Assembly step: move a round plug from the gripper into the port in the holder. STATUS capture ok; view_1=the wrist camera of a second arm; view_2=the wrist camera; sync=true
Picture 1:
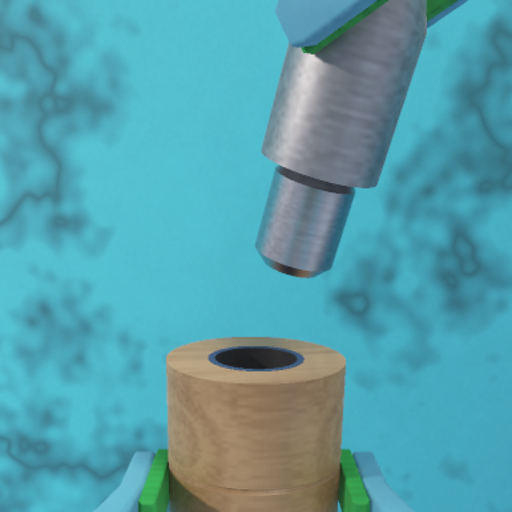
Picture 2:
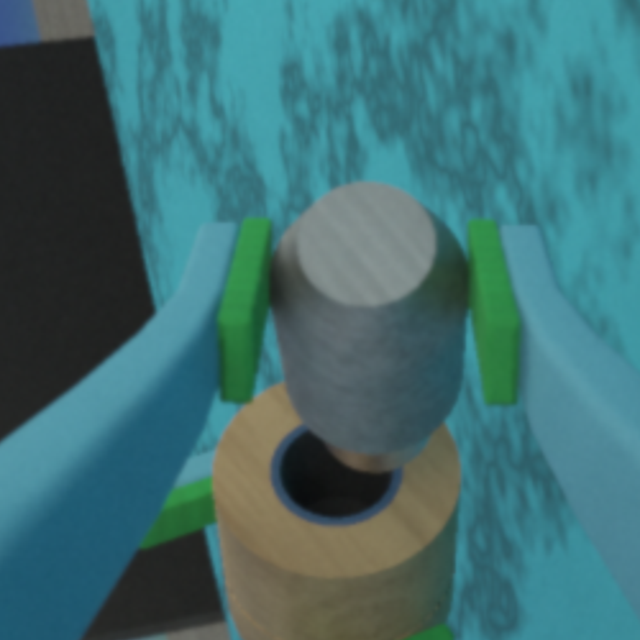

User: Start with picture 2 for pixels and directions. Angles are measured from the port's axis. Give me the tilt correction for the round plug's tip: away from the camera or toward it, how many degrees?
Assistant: Toward the camera, 16°
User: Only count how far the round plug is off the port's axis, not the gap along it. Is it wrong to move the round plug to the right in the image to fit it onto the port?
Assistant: Yes
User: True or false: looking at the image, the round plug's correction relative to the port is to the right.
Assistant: False
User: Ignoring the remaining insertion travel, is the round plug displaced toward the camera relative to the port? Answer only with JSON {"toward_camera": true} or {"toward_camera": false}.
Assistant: {"toward_camera": true}
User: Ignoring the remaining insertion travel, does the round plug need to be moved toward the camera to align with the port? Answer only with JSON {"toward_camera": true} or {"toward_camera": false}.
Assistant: {"toward_camera": false}
